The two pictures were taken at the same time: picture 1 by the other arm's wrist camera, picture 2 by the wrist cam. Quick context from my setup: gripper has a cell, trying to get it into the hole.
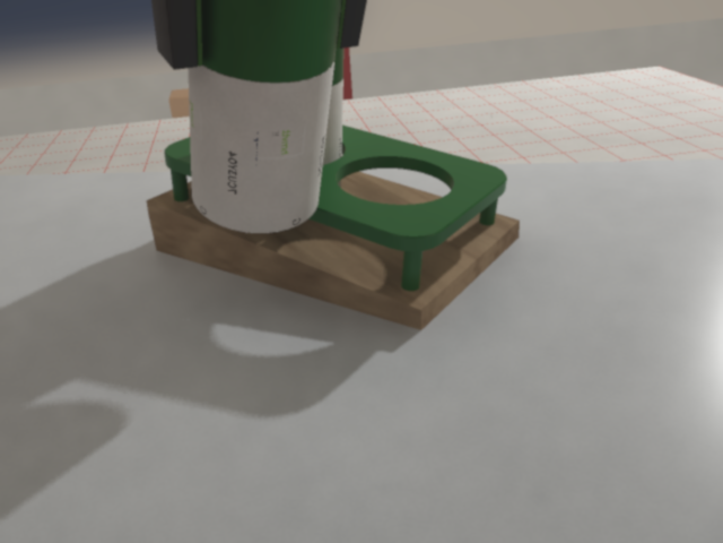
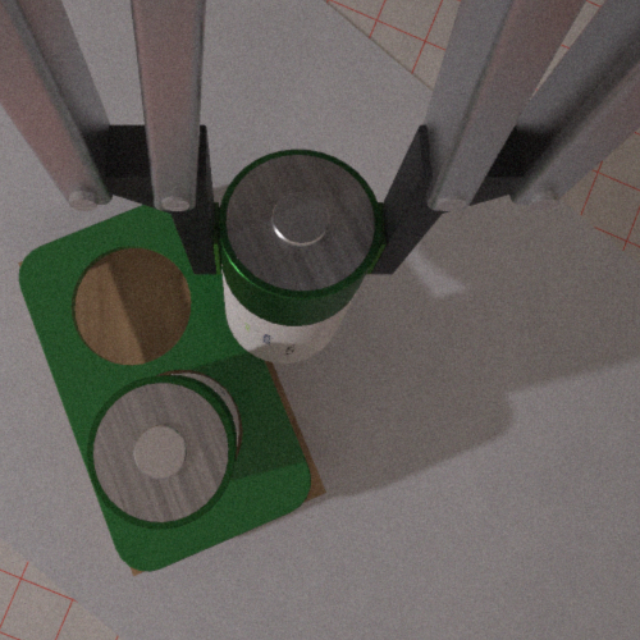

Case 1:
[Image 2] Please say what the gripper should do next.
Swing the cell's rear end 11.3° toward the bottom of the picture, pivoting on its leading end. Move the cell 45 mm to the left and 1 mm toward the top of the picture. Then slide it straight in.
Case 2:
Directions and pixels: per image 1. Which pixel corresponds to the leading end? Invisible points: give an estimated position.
[256, 195]
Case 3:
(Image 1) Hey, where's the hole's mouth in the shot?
[394, 178]
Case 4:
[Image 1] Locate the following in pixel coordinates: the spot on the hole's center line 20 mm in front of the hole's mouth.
[398, 113]
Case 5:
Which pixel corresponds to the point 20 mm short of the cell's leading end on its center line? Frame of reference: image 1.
[259, 128]
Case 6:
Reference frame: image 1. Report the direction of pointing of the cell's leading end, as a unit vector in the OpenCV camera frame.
[-0.14, 0.75, 0.65]
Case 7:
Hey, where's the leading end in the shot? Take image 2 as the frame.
[282, 307]
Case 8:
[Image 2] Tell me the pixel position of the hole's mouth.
[131, 304]
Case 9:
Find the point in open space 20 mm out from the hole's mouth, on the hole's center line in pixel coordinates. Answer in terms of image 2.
[117, 297]
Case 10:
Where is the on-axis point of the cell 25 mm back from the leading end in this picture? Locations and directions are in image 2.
[288, 278]
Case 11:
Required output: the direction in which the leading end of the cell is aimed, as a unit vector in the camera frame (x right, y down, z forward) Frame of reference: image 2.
[0.00, 0.34, 0.94]
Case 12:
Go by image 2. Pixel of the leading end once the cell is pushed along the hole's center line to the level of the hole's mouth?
[282, 308]
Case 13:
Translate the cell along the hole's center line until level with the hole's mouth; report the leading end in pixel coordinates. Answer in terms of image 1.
[256, 209]
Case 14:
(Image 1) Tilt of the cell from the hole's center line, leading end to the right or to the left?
left
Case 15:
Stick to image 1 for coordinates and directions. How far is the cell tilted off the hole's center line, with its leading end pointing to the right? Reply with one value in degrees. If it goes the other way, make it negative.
-5.5
